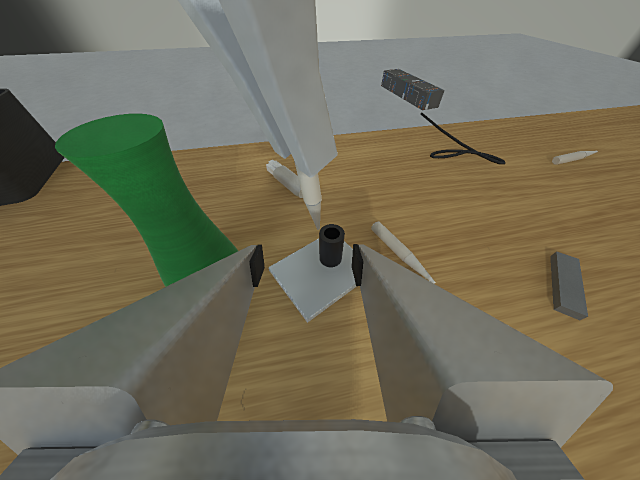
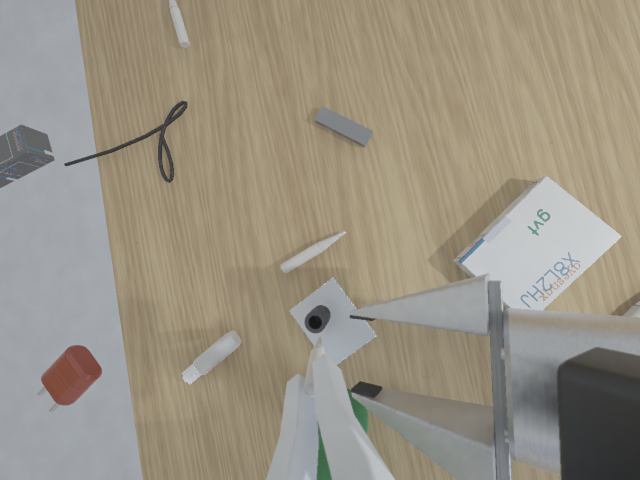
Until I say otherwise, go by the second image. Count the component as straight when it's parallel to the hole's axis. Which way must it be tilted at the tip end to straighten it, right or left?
right
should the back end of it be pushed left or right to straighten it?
left
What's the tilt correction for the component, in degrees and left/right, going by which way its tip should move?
6° right
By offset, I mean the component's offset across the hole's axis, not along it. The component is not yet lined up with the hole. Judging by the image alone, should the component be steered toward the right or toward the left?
Toward the left
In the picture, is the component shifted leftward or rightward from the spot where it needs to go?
It's shifted rightward.
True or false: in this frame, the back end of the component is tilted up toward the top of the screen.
False
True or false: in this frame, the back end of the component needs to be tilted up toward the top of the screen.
True
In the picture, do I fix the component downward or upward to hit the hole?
Fix it upward in the picture.
